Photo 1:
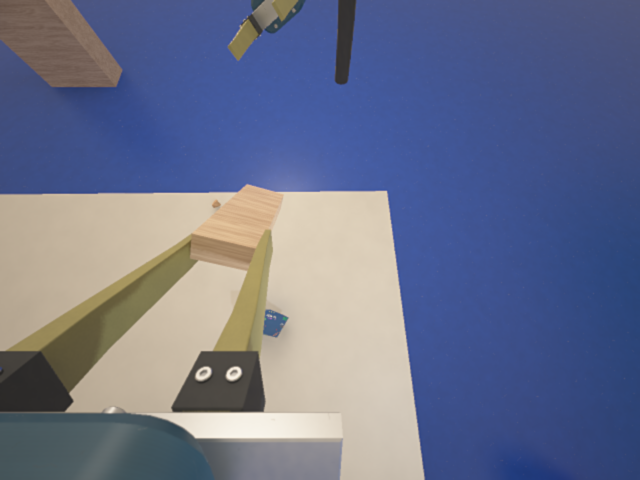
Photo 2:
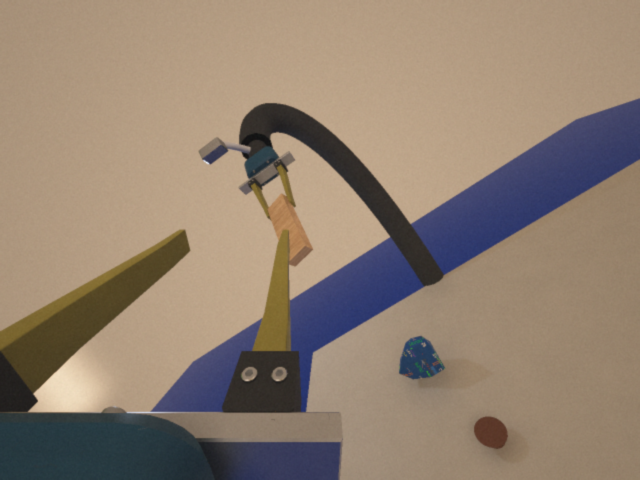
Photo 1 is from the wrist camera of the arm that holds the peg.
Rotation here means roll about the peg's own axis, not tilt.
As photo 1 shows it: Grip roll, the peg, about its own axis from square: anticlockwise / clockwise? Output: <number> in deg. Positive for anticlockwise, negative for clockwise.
-16

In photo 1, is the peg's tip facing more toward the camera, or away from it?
Away

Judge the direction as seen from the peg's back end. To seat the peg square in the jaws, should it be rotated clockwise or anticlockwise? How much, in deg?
16° anticlockwise

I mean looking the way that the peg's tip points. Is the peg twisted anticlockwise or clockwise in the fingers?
Clockwise

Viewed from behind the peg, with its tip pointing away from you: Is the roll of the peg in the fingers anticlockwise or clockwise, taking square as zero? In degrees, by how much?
16° clockwise
